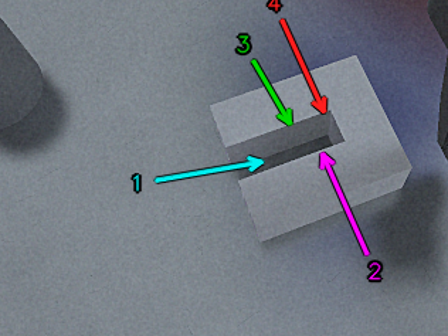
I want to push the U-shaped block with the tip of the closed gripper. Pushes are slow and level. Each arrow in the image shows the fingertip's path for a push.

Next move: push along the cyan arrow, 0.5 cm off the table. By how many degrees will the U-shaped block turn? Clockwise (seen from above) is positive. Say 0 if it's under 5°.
0
